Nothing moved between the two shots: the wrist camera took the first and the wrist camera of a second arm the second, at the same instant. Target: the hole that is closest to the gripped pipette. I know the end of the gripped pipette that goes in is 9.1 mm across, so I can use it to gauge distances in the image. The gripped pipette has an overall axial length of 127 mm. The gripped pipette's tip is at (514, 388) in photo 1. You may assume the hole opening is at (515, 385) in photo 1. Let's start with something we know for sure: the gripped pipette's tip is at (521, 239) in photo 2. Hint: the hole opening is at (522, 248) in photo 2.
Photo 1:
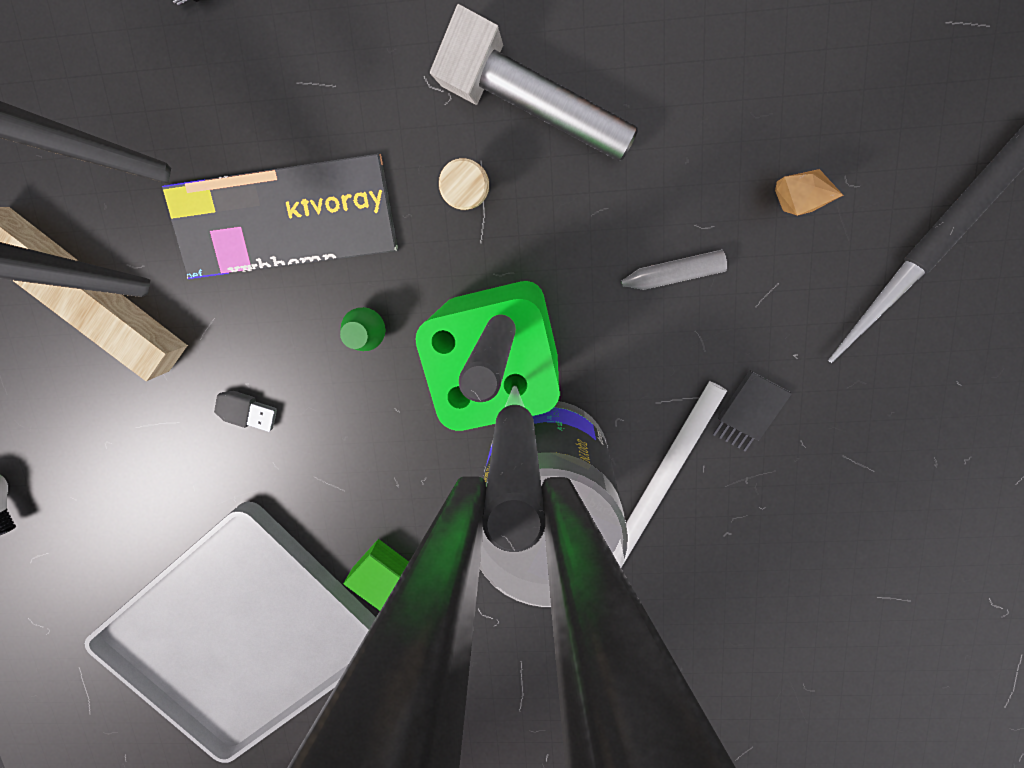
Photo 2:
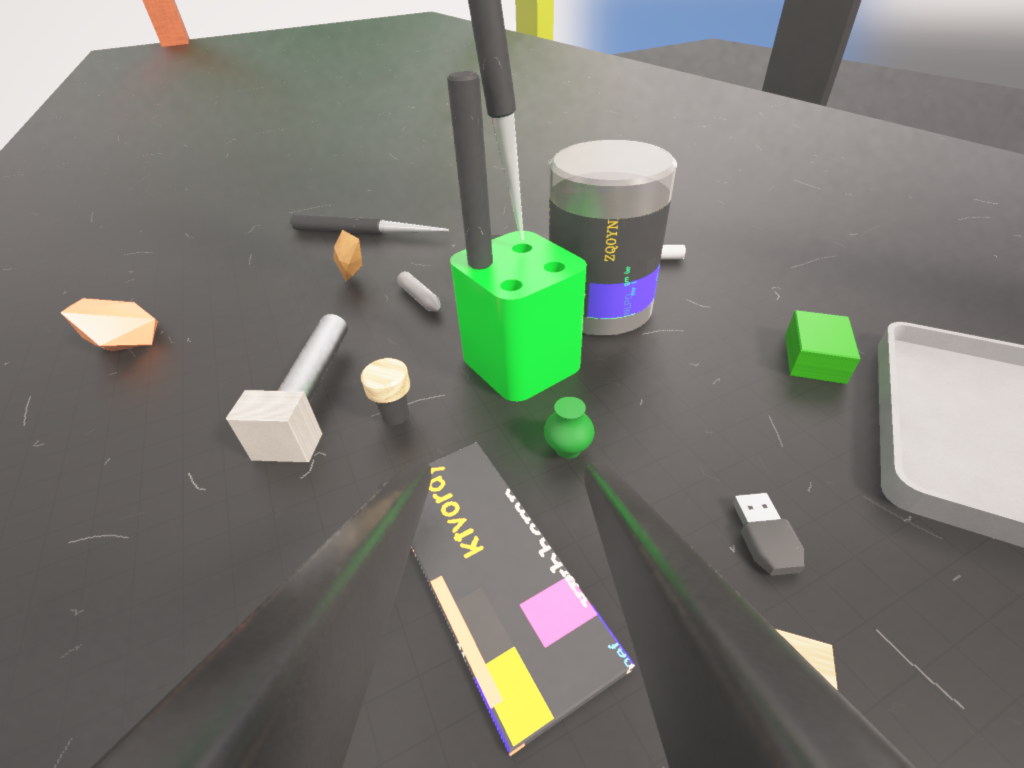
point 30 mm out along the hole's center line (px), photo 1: (510, 409)
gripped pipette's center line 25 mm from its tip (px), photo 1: (514, 402)
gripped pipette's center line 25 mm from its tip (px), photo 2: (513, 185)
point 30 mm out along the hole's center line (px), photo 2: (520, 183)
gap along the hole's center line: 4.5 mm
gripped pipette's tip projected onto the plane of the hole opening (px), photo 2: (522, 248)
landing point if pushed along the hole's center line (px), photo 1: (515, 385)
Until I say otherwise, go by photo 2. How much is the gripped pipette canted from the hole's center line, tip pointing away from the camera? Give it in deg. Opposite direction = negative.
-1
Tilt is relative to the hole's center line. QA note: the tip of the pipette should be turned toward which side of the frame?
Left
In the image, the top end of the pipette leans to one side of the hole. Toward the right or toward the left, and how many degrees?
Toward the left, 7°
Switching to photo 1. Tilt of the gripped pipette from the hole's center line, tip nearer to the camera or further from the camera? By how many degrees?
6° further
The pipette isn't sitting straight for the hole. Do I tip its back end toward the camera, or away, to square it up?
Away
